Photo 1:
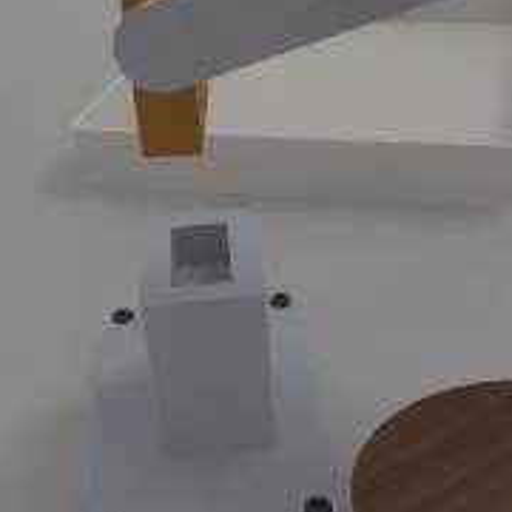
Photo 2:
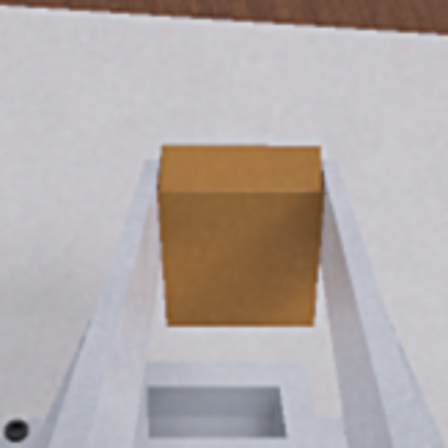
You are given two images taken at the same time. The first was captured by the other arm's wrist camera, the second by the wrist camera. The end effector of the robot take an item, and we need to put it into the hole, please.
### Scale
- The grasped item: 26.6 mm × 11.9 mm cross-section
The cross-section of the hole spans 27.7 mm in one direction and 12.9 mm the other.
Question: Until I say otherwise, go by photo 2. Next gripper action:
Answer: Tilt the item's tail end 7 deg right, pivoting on its lower end. Roll it 5 deg counterclockwise, as seen from its tail end. Move the item 0.8 mm left and 2.0 mm towards the camera. Then guide it straight in.
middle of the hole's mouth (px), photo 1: (200, 253)
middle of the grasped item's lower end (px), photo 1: (177, 124)
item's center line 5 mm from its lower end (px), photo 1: (174, 102)
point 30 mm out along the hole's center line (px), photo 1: (186, 125)
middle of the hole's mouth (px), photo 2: (216, 411)
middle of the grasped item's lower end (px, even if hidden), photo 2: (240, 304)
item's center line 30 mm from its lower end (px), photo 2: (240, 181)
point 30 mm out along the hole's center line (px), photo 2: (234, 311)
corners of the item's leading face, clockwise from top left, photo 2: (172, 282), (308, 282), (311, 327), (169, 326)
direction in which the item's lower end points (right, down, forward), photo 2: [0.00, 0.74, 0.67]
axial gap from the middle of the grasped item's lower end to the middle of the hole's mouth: 30.0 mm
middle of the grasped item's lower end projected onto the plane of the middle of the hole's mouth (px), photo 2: (221, 404)
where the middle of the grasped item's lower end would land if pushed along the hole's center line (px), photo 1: (191, 251)
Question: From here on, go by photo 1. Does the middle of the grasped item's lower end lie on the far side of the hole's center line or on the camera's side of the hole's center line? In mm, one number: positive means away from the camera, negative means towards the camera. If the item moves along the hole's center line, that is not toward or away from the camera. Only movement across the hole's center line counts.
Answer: +1.3
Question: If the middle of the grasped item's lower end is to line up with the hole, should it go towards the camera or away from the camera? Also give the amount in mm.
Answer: towards, 1.3 mm
